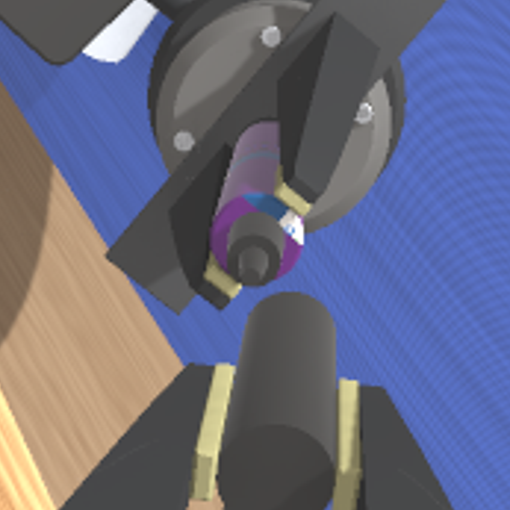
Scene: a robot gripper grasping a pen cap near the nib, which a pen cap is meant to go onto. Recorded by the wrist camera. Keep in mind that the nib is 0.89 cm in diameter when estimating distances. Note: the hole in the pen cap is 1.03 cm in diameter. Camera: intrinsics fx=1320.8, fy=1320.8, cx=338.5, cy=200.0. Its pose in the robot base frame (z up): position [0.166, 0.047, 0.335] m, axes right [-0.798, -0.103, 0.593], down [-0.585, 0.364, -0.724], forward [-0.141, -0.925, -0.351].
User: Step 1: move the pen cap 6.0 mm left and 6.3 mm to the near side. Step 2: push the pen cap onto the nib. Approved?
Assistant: Not yet. Tilt the pen cap's rear end 4° to the near side, pivoting on its leading end. Then make that move, and slide it straight on.
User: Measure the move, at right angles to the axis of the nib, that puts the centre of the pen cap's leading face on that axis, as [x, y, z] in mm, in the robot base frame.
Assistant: [8.4, -0.5, 2.1]
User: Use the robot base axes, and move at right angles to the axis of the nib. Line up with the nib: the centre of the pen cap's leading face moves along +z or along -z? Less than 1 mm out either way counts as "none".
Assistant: +z
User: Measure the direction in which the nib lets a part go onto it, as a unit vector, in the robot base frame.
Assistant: [0.00, -0.98, -0.22]
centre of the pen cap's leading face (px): (290, 334)
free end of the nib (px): (251, 277)
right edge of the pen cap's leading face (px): (335, 337)
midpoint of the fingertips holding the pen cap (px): (284, 392)
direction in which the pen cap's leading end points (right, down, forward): [0.00, -0.26, 0.97]
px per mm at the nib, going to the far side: 6.9
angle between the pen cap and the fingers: 0°
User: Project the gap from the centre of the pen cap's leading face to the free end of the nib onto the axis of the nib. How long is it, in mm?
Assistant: Unclear from nearly end-on: probably 0 to 14 mm. A side view would help.
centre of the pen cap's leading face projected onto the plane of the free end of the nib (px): (290, 324)
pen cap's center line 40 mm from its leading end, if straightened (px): (287, 444)
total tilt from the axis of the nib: 4°
